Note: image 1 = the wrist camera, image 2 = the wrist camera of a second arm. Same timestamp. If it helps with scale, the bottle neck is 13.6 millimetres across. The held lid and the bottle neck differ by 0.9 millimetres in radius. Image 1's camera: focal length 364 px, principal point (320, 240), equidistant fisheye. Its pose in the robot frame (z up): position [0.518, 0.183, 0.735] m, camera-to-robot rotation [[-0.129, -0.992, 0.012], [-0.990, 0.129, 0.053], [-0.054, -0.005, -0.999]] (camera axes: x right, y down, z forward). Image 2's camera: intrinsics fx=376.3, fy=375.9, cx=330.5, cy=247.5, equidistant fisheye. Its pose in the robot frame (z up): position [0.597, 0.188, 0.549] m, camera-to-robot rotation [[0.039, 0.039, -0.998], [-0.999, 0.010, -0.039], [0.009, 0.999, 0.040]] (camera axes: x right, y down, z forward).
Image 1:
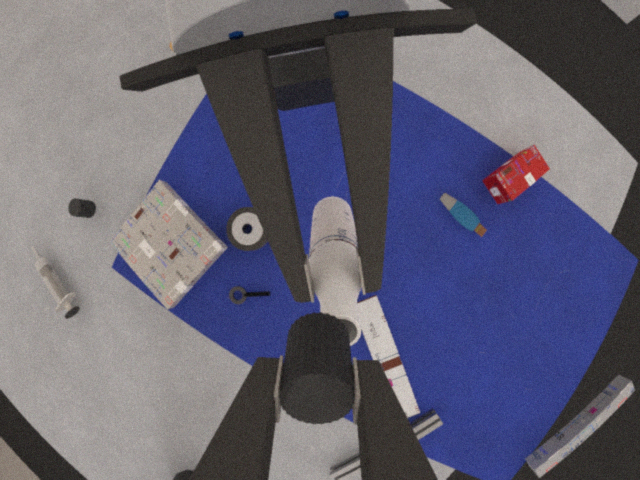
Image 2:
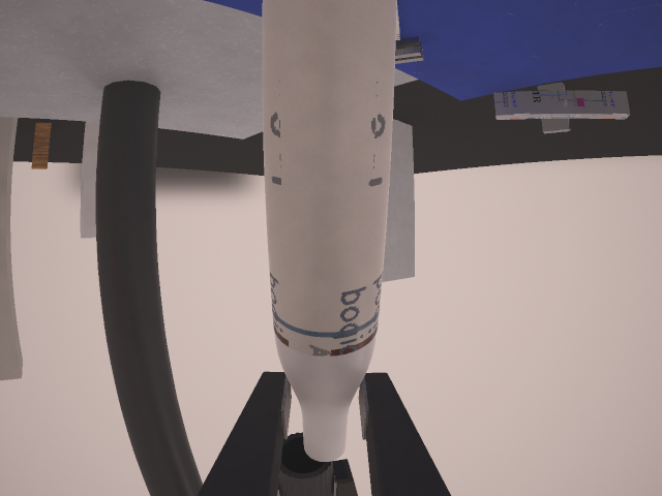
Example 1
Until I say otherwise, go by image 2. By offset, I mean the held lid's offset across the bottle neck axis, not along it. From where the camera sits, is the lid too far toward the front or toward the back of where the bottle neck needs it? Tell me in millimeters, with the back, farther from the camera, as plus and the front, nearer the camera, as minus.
-1.2 mm

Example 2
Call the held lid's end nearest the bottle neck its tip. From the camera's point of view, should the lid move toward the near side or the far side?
Toward the far side.

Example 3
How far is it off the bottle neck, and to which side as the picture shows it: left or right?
7.2 mm to the left

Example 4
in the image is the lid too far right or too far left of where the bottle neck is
too far left
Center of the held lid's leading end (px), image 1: (318, 337)
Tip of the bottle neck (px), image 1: (340, 332)
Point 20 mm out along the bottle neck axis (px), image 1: (343, 373)
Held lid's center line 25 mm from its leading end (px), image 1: (317, 392)
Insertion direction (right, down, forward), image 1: [0.01, -0.37, 0.93]
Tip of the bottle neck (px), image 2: (324, 445)
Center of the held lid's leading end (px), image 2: (303, 454)
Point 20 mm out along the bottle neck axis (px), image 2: (324, 476)
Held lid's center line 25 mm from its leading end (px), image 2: (305, 489)
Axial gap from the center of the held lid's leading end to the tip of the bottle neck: 3.2 mm
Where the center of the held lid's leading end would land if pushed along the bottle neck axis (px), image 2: (302, 449)
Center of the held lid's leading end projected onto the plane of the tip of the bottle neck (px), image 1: (318, 331)
